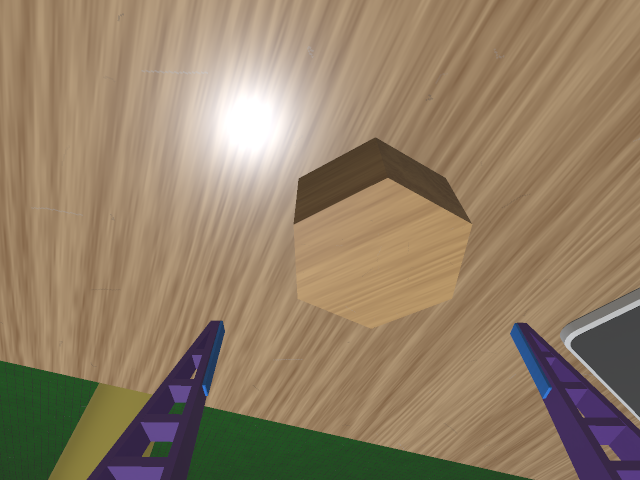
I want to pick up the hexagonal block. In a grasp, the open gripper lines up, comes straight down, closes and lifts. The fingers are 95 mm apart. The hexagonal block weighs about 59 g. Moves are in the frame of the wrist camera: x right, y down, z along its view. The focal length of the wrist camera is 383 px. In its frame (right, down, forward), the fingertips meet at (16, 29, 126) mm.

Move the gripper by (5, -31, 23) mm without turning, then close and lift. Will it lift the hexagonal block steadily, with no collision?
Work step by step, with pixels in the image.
Open fingertips: (250, 233) and (494, 235)
Their height above the table: 16 mm
Way in: clear.
The fingers overlap it by 17 mm from their tips.
Width at the pads: 57 mm
Once gripped, the pads press on it head-on.
Weight: about 59 g
Center of mass: (373, 237), 1 mm horizontally from the middle of where it's gripped
The pads can hold that.
Answer: Yes

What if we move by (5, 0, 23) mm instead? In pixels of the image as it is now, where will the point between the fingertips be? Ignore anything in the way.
(373, 313)

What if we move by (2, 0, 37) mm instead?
(360, 307)

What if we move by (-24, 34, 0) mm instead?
(293, 430)

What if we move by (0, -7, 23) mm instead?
(360, 294)

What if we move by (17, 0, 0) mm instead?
(419, 327)

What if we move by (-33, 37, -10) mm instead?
(264, 456)

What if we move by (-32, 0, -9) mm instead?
(267, 333)
